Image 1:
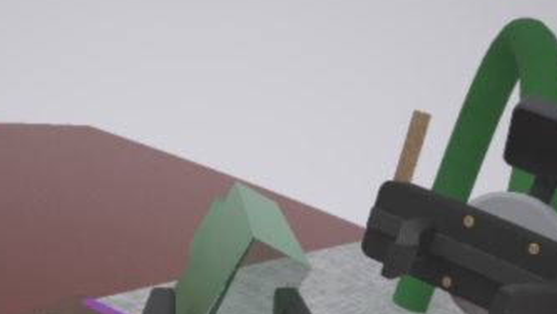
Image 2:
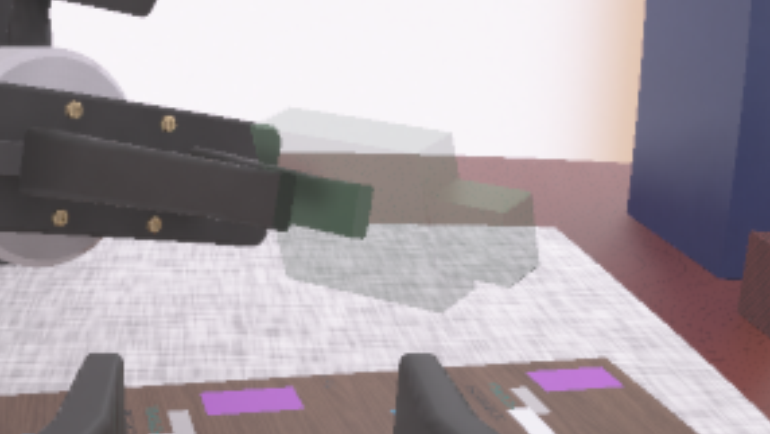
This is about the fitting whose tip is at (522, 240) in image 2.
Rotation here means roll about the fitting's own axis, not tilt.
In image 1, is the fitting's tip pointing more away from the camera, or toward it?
Away

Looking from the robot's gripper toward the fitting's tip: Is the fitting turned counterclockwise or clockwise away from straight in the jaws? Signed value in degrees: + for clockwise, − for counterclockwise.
29

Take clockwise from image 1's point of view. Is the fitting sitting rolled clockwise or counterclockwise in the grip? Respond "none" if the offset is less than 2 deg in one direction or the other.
Clockwise
